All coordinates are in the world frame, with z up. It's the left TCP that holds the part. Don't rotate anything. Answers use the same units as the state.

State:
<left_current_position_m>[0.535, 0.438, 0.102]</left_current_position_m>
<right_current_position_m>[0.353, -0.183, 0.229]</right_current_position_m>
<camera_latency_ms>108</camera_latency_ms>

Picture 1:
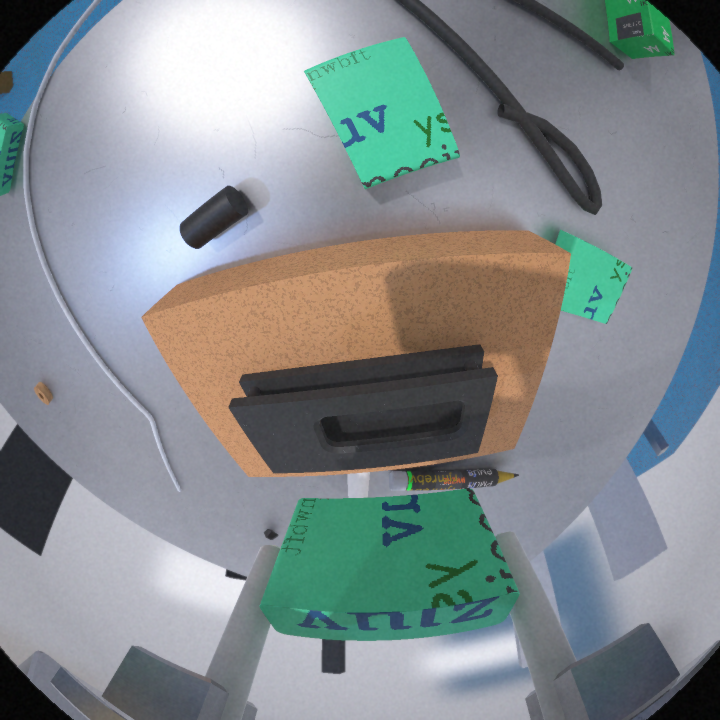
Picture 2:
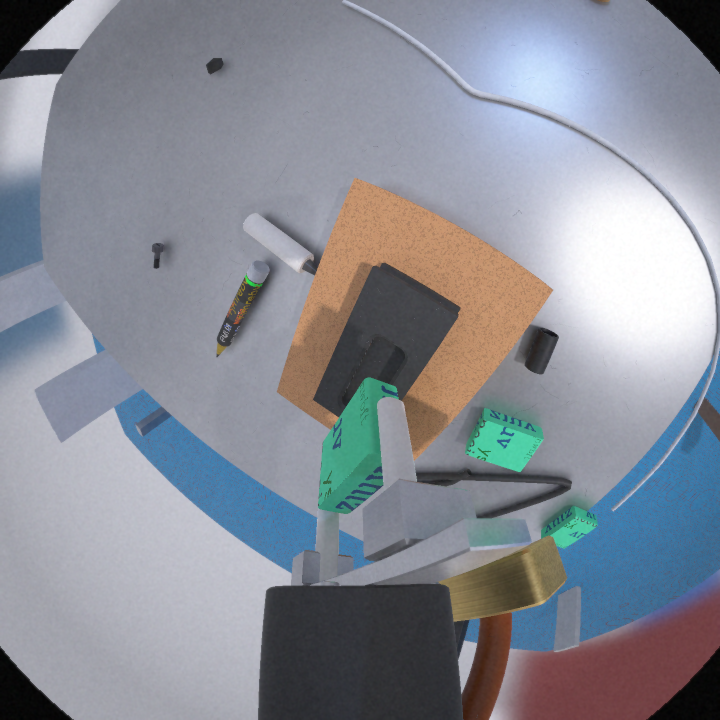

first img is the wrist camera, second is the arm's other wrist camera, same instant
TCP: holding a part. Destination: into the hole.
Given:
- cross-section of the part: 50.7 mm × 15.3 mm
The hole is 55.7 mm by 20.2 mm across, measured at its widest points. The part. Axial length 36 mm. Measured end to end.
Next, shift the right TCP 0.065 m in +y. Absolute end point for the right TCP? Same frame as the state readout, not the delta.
[0.353, -0.118, 0.229]
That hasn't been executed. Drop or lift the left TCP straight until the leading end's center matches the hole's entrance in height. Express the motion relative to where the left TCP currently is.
[0.000, 0.000, -0.036]
